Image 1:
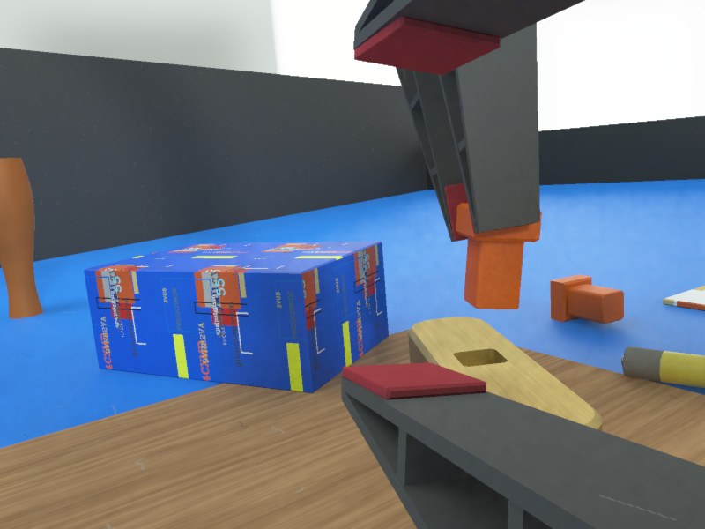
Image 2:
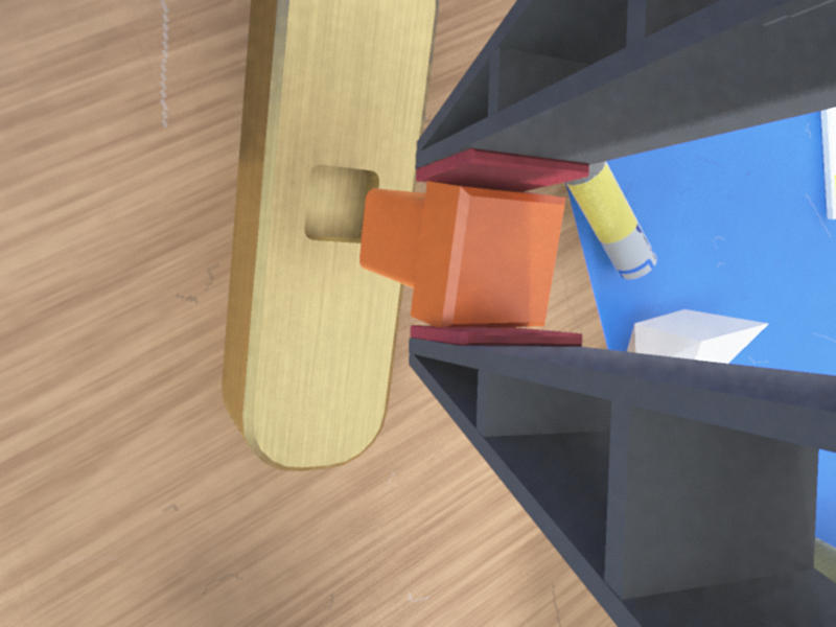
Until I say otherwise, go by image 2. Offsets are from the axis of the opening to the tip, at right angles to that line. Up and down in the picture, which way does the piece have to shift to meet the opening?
Up
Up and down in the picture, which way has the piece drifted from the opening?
Down
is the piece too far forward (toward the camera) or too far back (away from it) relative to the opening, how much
too far back, 3.8 mm
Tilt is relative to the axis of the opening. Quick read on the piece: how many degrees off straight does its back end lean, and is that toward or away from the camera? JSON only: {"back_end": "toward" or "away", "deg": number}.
{"back_end": "away", "deg": 6.6}
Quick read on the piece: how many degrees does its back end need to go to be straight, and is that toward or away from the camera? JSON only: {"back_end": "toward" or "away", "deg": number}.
{"back_end": "toward", "deg": 6.6}
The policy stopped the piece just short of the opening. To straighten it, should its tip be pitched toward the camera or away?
Its tip should be pitched away from the camera.
